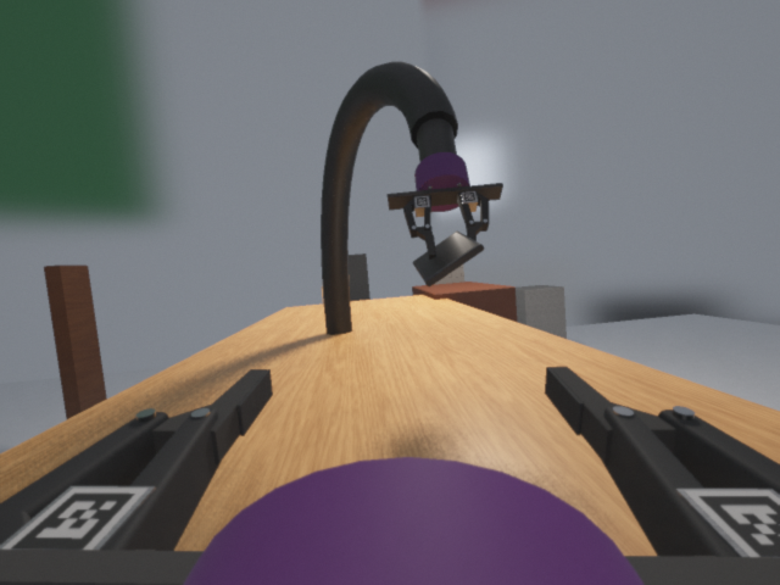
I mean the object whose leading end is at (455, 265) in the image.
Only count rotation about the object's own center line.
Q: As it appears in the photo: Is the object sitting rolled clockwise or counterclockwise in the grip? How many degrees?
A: 29° counterclockwise
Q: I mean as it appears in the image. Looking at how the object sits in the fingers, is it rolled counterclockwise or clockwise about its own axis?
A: Counterclockwise
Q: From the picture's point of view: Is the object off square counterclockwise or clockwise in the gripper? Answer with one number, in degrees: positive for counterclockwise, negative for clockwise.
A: 29
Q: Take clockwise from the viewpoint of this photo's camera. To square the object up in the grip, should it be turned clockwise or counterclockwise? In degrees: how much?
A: 29° clockwise
